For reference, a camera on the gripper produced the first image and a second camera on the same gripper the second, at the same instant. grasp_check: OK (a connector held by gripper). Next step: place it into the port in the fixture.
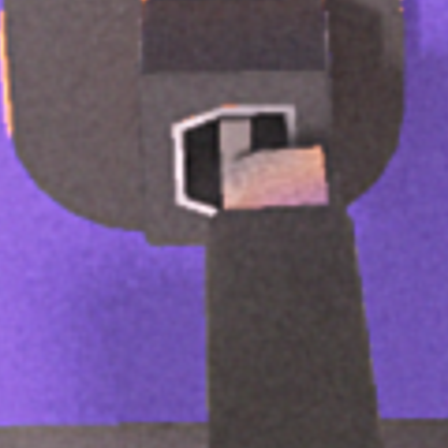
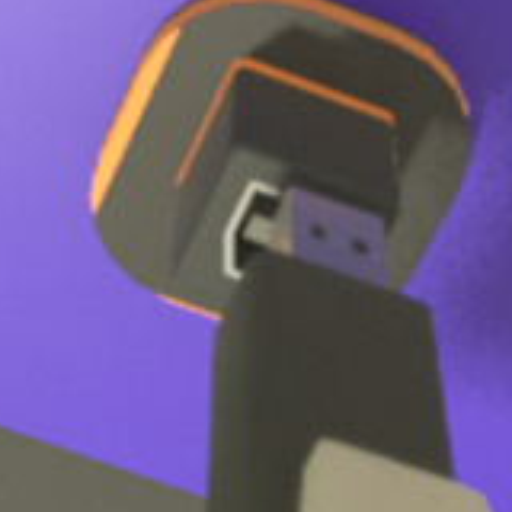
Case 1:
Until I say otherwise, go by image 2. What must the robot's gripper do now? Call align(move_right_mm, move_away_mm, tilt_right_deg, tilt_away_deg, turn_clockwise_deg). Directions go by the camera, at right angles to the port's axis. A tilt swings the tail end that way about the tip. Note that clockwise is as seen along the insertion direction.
align(-2.8, 1.8, -1, 1, 1)
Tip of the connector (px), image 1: (273,195)
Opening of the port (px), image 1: (236,163)
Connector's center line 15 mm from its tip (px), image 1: (283,318)
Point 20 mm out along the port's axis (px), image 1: (237,328)
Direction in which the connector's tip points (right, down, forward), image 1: [0.00, -0.40, 0.92]
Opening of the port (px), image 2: (284,244)
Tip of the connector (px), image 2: (318,236)
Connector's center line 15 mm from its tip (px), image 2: (323,348)
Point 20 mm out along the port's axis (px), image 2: (284,401)
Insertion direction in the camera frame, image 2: [0.02, -0.40, 0.92]
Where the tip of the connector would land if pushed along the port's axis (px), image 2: (318,225)
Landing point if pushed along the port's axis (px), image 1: (273,183)
